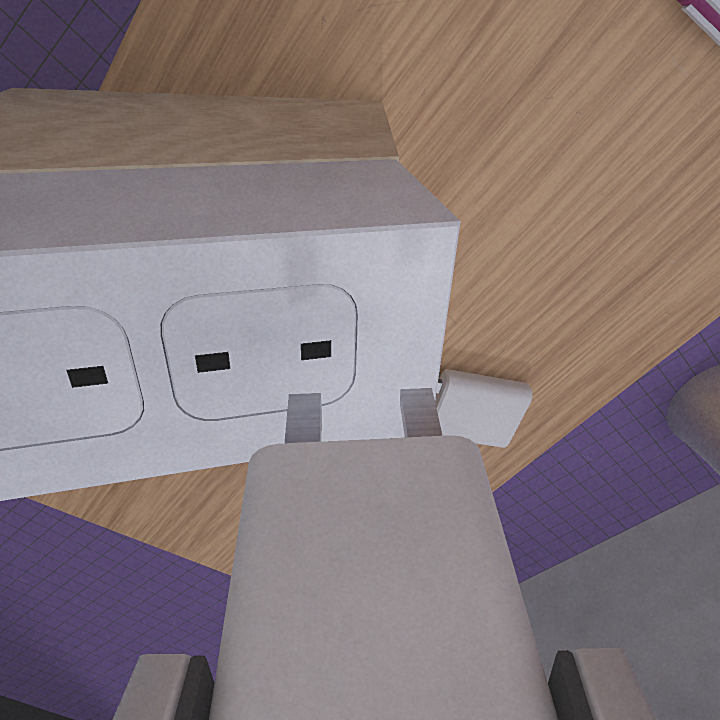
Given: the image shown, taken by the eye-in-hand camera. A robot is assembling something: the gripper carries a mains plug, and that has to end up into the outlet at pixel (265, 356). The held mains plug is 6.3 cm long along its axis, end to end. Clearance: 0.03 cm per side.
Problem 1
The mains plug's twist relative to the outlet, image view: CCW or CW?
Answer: CCW
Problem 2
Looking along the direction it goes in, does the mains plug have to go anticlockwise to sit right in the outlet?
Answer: No
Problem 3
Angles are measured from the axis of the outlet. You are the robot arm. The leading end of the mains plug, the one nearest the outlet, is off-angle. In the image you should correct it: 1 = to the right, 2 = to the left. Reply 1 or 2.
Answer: 2
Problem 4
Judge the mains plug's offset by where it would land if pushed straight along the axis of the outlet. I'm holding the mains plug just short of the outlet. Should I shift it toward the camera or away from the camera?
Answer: I should shift it toward the camera.
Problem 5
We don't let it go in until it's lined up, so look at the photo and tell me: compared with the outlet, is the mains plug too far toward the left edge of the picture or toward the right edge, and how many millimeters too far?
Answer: Toward the right edge, 16 mm
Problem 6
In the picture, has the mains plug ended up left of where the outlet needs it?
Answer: No
